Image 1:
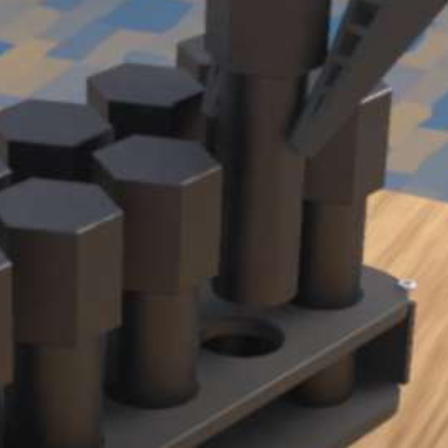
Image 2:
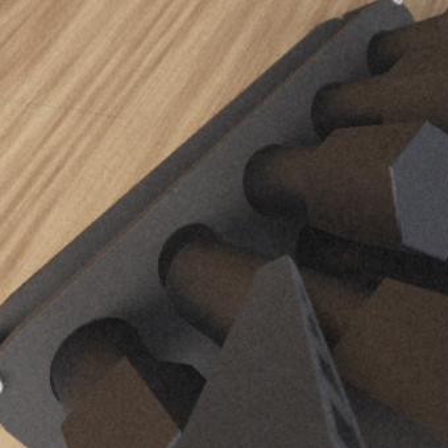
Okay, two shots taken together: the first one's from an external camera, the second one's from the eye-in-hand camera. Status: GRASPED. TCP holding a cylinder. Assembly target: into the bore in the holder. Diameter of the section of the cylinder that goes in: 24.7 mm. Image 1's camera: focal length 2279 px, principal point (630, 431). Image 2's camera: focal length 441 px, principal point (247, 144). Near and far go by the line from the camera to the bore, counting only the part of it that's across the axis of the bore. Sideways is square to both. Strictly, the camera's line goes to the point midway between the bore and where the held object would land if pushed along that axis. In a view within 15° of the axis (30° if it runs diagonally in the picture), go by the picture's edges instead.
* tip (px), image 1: (254, 287)
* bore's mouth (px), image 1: (239, 336)
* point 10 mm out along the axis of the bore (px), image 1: (241, 306)
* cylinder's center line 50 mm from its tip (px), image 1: (262, 128)
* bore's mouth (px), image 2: (196, 261)
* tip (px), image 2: (205, 279)
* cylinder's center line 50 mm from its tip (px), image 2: (313, 336)
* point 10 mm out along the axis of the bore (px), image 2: (210, 267)
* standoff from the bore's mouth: 14.8 mm
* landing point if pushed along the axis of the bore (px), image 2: (185, 268)
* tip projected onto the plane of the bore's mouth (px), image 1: (251, 332)
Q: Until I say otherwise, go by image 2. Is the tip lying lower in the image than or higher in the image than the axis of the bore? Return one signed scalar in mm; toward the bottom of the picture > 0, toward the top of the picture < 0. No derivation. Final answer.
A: 3.7
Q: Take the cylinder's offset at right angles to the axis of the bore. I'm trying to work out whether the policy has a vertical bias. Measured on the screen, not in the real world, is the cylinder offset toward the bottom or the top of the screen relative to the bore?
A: Bottom
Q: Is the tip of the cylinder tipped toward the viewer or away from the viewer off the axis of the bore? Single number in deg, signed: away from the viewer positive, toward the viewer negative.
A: 0
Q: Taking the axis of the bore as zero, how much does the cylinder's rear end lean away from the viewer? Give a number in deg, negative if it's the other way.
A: 0
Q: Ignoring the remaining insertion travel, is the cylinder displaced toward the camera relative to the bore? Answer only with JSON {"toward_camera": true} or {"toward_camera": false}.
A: {"toward_camera": true}
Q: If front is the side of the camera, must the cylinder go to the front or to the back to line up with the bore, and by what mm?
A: To the back, 2.5 mm.
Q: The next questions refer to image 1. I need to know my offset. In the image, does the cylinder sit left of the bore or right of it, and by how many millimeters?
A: Right of it, 3.4 mm
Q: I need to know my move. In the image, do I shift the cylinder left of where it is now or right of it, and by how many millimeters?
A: Left of it, 3.4 mm
